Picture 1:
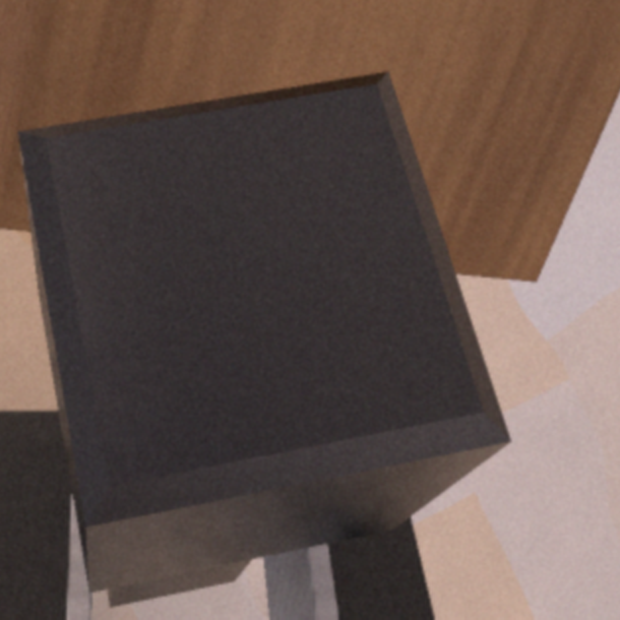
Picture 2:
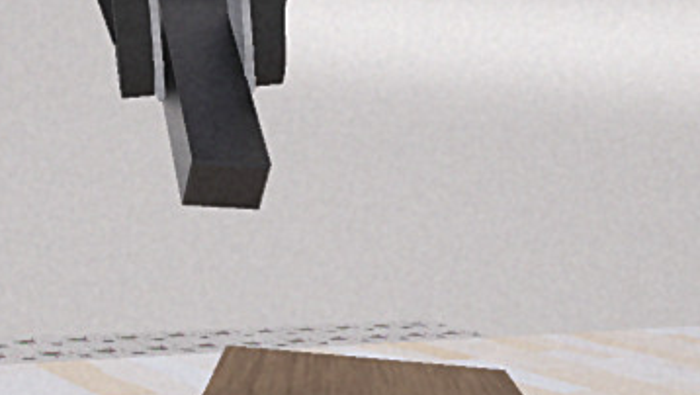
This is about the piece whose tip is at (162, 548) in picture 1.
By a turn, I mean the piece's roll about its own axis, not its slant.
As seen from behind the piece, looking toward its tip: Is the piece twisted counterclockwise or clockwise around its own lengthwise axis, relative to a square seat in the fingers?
counterclockwise

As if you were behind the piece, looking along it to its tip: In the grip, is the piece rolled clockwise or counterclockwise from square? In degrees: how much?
12° counterclockwise

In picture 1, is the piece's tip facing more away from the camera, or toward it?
away
